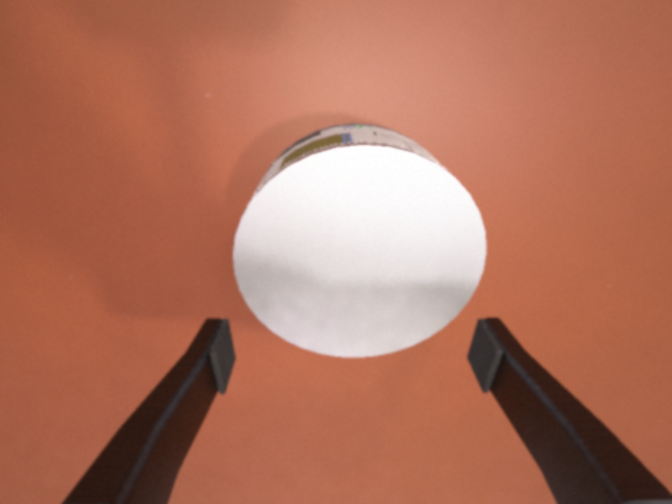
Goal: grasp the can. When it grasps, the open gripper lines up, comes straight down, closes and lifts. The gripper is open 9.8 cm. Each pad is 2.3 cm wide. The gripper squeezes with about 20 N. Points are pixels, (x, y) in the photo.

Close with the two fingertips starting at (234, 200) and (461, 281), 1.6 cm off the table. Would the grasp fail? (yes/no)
no
